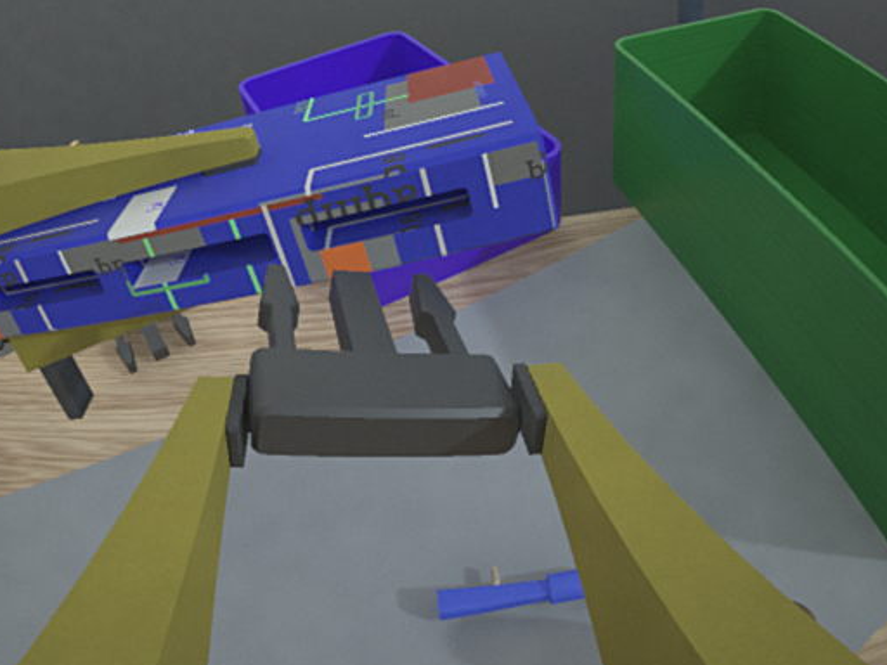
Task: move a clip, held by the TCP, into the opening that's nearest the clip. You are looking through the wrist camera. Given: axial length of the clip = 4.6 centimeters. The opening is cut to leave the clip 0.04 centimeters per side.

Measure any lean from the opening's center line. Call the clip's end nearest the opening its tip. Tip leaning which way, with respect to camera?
Away from the camera.
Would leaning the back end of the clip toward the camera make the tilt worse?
Yes
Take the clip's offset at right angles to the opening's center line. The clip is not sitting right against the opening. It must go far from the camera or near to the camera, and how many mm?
Near to the camera, by 6 mm.
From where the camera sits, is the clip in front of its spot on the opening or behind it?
behind
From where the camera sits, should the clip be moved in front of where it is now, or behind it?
in front
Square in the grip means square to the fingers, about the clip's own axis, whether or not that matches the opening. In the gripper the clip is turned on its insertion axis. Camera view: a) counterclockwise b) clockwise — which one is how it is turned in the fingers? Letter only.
b
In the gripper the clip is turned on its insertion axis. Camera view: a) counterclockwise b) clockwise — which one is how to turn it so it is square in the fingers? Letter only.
a
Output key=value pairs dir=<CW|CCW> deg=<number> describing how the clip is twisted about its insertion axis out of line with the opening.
dir=CW deg=24
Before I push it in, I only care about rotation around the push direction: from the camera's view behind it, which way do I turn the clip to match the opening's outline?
Counterclockwise
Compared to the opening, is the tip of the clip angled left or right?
Left.
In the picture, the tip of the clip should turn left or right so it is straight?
right
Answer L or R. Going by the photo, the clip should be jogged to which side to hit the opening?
R
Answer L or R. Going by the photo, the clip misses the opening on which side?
L
